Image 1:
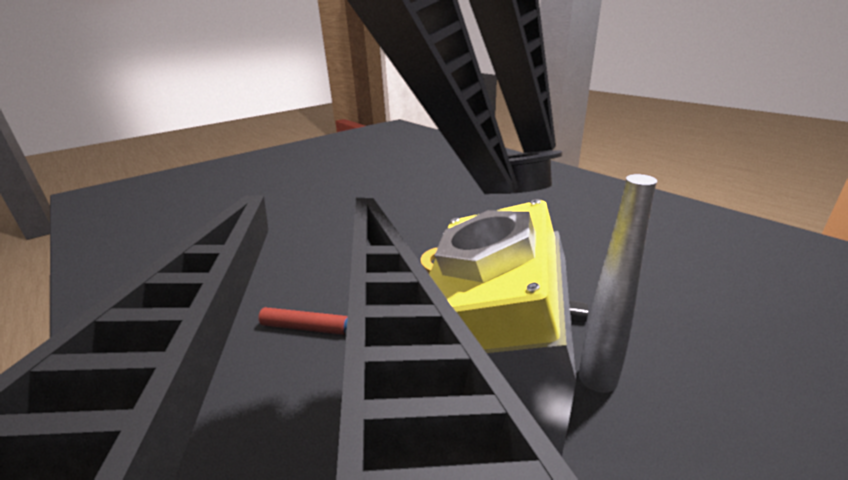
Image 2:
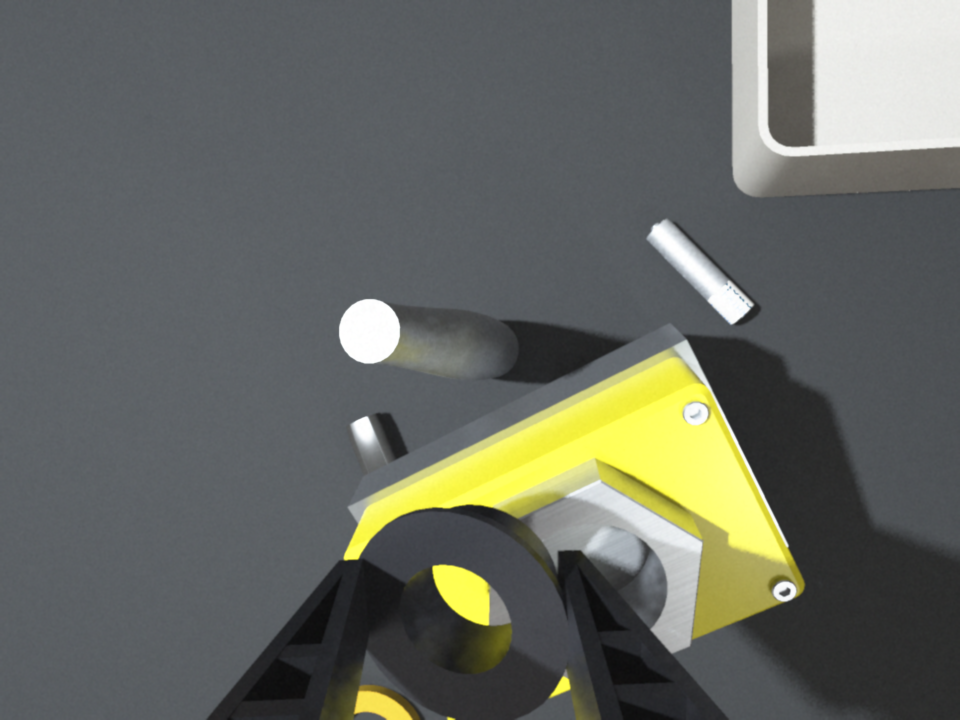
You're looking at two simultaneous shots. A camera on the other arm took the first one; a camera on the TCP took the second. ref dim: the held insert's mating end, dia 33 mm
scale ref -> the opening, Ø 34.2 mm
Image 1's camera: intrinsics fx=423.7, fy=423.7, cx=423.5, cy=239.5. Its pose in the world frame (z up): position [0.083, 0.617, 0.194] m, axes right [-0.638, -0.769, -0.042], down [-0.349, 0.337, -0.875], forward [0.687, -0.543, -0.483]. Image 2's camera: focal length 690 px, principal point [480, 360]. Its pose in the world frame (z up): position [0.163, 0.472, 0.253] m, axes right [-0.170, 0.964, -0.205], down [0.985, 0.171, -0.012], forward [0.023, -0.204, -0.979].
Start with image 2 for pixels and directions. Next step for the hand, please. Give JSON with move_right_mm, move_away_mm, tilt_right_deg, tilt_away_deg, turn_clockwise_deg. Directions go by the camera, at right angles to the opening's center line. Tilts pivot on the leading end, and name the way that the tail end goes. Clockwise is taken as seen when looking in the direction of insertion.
{"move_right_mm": 24.1, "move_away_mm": 12.3, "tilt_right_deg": 16, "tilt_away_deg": 3, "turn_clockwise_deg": 0}
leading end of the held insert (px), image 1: [519, 188]
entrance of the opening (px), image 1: [482, 232]
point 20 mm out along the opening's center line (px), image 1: [471, 197]
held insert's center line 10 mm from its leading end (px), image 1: [517, 168]
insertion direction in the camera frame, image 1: [0.34, 0.86, 0.39]
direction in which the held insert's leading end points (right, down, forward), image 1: [0.13, 0.96, 0.24]
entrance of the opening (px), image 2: [592, 590]
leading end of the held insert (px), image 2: [482, 576]
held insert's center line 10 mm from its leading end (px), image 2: [466, 602]
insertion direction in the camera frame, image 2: [0.06, -0.27, 0.96]
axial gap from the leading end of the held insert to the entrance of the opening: 12.6 mm
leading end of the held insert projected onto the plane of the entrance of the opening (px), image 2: [485, 545]
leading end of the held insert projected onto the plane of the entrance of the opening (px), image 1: [525, 209]
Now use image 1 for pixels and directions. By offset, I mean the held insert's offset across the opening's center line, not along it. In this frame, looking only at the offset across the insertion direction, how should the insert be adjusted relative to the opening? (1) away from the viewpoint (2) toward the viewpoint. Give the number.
2
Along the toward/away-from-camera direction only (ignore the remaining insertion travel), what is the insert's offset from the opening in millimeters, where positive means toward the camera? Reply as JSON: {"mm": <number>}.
{"mm": -12.0}
